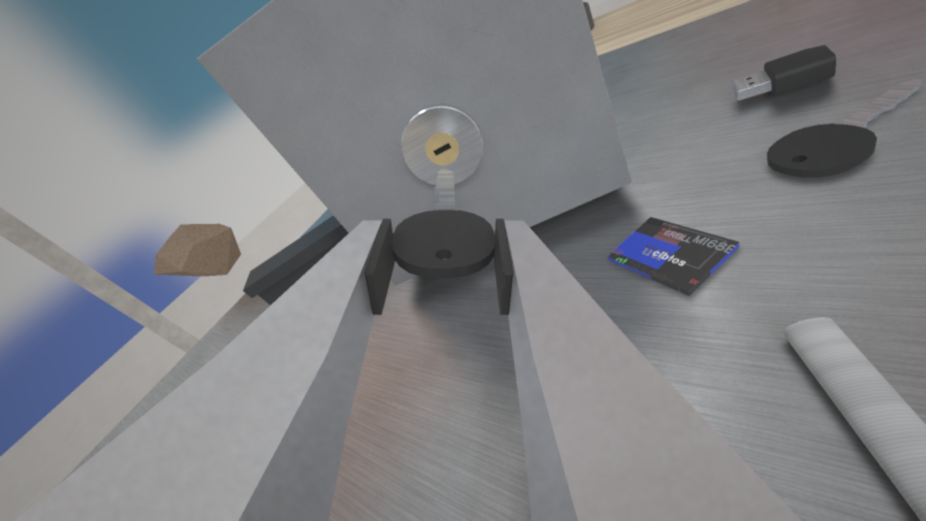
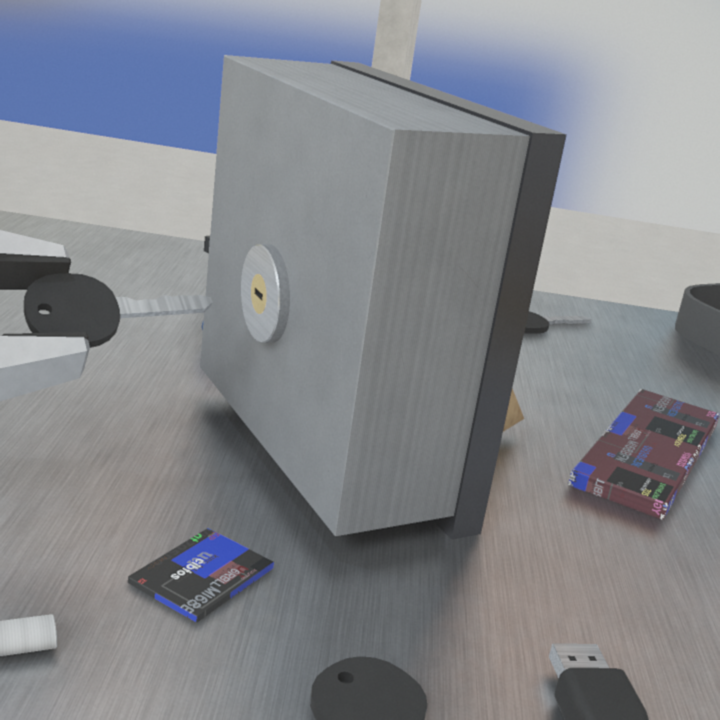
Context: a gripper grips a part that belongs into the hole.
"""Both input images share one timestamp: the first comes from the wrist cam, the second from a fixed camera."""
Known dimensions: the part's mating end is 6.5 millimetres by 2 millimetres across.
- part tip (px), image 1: (444, 171)
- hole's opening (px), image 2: (258, 294)
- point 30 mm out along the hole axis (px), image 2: (164, 297)
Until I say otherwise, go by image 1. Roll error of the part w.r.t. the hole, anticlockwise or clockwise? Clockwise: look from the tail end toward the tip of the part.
clockwise
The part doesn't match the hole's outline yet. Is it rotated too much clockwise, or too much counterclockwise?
It's rotated too much clockwise.
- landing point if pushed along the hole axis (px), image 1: (444, 153)
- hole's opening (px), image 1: (442, 149)
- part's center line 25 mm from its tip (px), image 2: (129, 306)
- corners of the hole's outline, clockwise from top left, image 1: (432, 151), (448, 142), (451, 147), (435, 156)
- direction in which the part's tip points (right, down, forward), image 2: [0.87, -0.09, 0.48]
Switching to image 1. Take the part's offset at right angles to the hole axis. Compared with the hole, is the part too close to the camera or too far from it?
Too far
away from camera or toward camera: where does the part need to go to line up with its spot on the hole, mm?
toward camera, 2 mm
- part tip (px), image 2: (210, 301)
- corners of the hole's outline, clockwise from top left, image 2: (254, 286), (263, 294), (262, 301), (254, 293)
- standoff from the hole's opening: 15 mm
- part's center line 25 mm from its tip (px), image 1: (444, 208)
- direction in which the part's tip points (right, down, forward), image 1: [-0.04, -0.62, 0.79]
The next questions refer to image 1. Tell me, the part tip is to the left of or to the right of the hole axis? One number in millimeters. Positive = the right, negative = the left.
1
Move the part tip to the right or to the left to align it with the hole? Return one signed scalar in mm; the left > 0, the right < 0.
1
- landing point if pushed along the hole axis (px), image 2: (258, 299)
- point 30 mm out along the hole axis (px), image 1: (439, 186)
